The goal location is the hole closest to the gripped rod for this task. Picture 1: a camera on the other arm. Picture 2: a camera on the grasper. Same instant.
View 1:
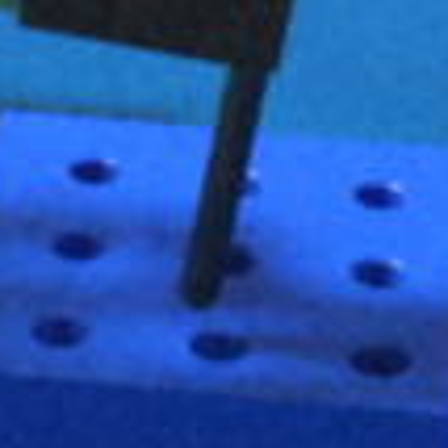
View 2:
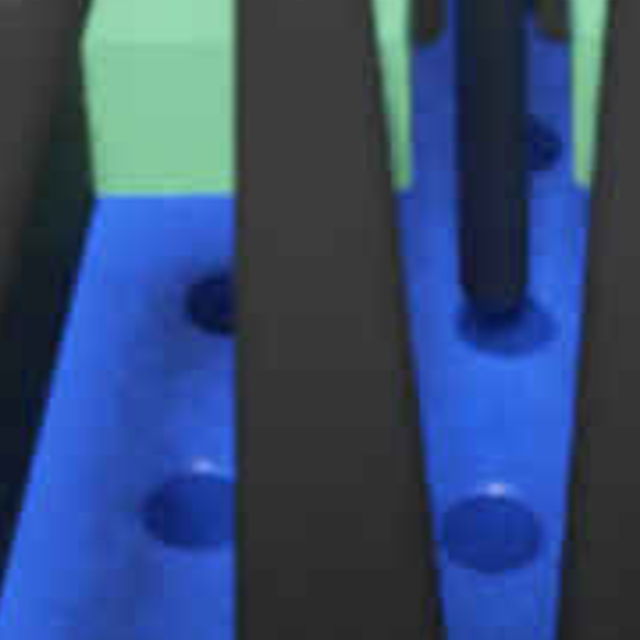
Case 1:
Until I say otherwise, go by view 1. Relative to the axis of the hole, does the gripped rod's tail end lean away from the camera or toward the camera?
Away
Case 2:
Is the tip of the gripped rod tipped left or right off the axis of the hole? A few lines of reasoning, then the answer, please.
Tip at (195, 307)
30 mm back along its center line: (244, 90)
If it were straight, that would be at (208, 93)
The difference has a component of 35.8 px right
At about 8.4 px/mm, that's 35.8 / 8.4 = 4.3 mm
Its tail end leans asin(4.3 / 30) = 8° that way, so its tip points left
Answer: Left
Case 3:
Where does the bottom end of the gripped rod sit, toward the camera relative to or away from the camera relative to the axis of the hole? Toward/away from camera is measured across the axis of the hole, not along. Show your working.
View 1: tip at (195, 307), hole at (218, 344)
View 2: tip at (494, 303), hole at (506, 318)
Let g be the gap along the axis, d the offset away from view 1's camera, and s the offset to the right in view 1
s ≈ -3.1 mm
In view 1 it looks 4.2 mm out along the axis: 0.83 g + 0.56 d = 4.2
In view 2 it looks -0.9 mm across the axis (right is positive): -1.0 d - 0.04 s = -0.9
Solving: g = 4.4 mm, d = 1.0 mm
Answer: Away
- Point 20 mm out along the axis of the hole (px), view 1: (227, 205)
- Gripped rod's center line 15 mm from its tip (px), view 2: (491, 123)
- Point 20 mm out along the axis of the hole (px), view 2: (522, 107)
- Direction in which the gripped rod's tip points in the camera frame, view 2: [0.01, 0.90, 0.44]
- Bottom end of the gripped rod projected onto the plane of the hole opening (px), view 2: (491, 348)
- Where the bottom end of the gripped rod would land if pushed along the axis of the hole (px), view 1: (193, 338)
